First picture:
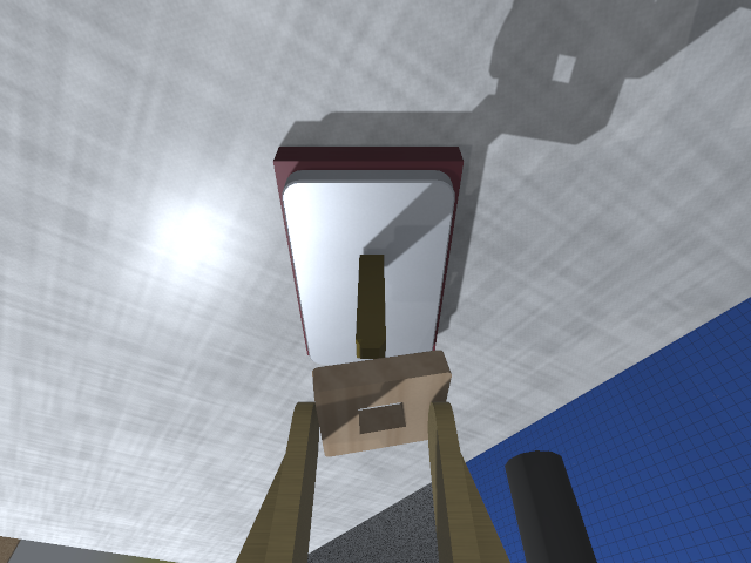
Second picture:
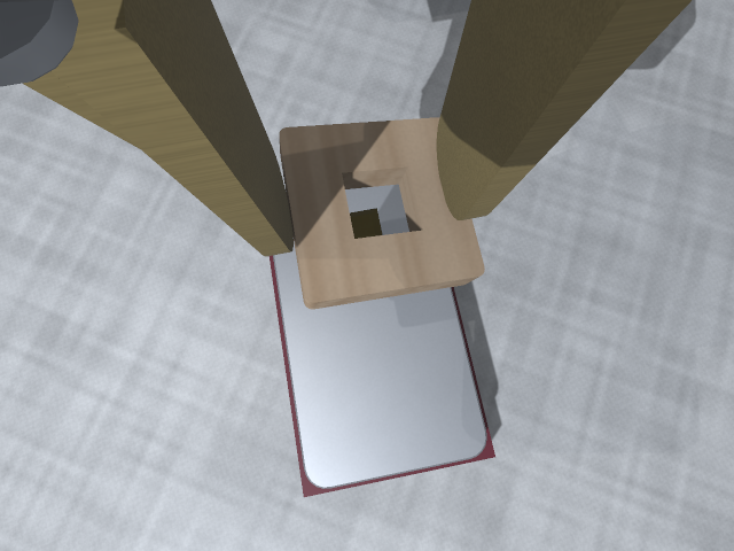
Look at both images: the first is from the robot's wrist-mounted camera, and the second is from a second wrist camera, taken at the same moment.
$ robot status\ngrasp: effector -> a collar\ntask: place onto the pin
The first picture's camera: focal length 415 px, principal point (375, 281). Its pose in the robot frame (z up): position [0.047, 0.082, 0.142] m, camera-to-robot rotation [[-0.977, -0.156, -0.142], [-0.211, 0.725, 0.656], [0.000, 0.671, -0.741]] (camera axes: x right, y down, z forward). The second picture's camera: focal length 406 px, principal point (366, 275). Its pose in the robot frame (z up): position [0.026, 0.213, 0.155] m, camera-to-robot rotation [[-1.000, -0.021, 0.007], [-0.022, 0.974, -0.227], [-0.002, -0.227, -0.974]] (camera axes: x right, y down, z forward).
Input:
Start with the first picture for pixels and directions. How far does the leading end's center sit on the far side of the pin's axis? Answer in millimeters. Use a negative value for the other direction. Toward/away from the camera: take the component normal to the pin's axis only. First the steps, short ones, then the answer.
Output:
The first picture: leading end at (378, 394), pin at (370, 353)
The second picture: leading end at (374, 216), pin at (362, 225)
Let g be the gap along the axis, d the offset away from the first picture's camera, and s the offset to the right in the first picture
s ≈ 2.3 mm
In the first picture it looks 11.4 mm out along the axis: 0.79 g + 0.62 d - 0.01 s = 11.4
In the second picture it looks 1.8 mm out along the axis: 0.34 g - 0.93 d + 0.14 s = 1.8
Solving: g = 12.2 mm, d = 2.9 mm
So: 2.9
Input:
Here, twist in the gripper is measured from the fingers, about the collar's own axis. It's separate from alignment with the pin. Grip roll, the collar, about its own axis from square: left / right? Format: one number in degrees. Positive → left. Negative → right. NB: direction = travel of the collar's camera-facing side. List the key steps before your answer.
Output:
Across its leading end, its midline runs from (317, 404) to (437, 385)
Square in the fingers, that would run from (317, 404) to (437, 385)
So it's rolled about 0°
So: 0
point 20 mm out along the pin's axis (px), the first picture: (370, 414)
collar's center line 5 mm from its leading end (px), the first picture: (381, 410)
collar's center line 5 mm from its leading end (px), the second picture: (379, 206)
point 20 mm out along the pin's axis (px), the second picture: (360, 189)
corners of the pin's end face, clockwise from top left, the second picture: (349, 217), (370, 213), (375, 233), (353, 237)
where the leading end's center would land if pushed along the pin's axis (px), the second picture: (373, 235)
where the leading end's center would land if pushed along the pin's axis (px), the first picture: (378, 359)
